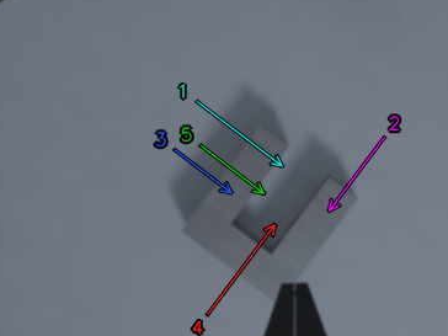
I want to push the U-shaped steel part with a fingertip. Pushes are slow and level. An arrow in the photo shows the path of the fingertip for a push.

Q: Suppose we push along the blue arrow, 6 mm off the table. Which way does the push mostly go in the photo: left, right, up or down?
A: right

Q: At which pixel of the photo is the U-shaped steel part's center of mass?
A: (265, 218)

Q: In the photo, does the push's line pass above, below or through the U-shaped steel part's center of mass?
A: Through it

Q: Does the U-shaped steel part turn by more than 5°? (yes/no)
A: no
